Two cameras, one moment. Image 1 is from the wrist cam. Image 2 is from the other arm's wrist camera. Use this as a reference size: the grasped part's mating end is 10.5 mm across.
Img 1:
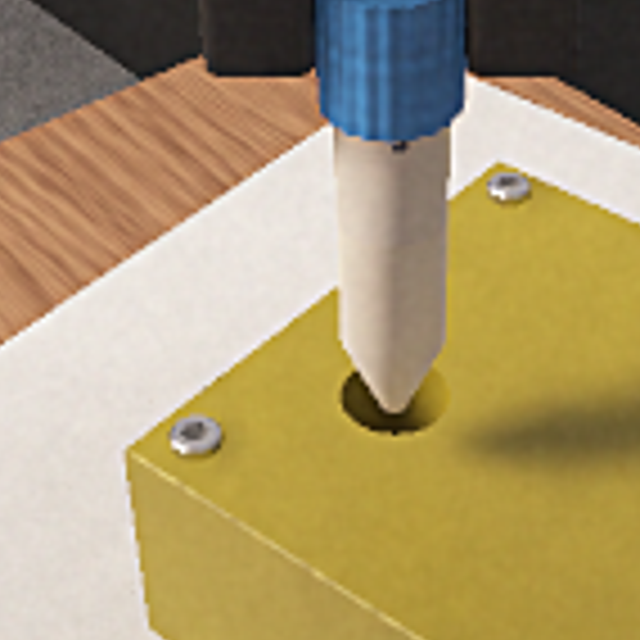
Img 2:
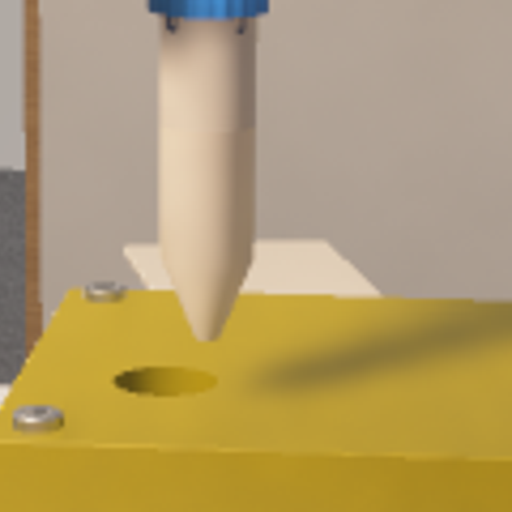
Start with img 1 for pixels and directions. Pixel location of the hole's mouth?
(395, 395)
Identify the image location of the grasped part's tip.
(394, 403)
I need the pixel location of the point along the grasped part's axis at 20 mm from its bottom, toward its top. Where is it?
(392, 249)
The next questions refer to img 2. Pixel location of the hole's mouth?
(165, 381)
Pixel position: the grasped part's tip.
(207, 338)
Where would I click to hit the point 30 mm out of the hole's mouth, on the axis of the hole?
(167, 125)
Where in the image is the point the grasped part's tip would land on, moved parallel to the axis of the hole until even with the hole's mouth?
(206, 399)
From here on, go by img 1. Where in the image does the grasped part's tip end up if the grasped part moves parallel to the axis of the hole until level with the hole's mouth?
(394, 453)
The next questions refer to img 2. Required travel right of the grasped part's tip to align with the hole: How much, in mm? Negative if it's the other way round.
-4.7
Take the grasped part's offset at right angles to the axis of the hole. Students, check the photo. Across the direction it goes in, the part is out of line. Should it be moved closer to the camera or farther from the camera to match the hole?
Farther
